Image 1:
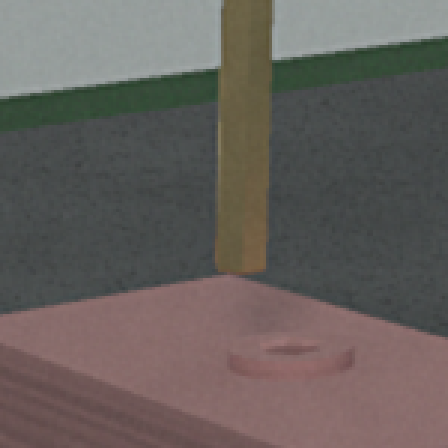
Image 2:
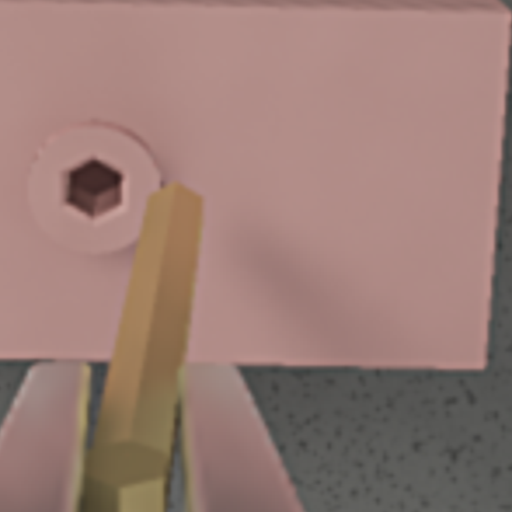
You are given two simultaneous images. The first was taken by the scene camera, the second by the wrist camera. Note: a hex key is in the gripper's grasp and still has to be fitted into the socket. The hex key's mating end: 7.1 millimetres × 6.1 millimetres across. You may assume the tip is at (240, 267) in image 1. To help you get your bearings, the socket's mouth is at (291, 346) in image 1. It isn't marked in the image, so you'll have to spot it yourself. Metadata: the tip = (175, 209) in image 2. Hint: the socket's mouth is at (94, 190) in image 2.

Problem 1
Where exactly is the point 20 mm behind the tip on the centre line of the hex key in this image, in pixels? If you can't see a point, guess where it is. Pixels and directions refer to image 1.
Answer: (244, 112)
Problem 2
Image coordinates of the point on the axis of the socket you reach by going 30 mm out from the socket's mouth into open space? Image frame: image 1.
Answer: (286, 105)
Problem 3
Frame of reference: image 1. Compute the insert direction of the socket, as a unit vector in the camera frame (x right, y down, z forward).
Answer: [0.02, 1.00, 0.03]
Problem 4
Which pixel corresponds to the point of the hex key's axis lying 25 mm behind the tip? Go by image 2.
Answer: (160, 301)
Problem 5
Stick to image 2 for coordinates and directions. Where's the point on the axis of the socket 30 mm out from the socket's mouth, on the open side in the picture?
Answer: (85, 296)
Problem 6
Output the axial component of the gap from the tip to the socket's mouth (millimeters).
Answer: 8
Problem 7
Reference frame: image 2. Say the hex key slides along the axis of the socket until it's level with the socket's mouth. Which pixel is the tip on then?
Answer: (174, 183)
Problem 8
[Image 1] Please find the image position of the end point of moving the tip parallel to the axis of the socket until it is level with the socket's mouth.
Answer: (241, 334)
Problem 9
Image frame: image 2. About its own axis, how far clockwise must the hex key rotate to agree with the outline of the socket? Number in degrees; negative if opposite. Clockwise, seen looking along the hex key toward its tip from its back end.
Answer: 1
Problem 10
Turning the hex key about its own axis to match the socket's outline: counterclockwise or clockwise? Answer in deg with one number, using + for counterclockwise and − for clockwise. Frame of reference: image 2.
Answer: -1
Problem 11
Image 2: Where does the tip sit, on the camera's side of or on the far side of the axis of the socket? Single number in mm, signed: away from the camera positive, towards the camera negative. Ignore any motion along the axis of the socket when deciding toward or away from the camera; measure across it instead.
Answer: -1
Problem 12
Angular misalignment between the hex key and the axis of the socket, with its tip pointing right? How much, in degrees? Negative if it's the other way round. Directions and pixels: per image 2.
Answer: 5
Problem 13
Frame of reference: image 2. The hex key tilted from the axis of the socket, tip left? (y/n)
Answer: No
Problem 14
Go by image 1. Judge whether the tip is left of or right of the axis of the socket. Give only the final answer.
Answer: Left
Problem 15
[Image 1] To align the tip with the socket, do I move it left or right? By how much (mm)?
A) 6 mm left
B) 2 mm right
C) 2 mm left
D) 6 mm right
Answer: D
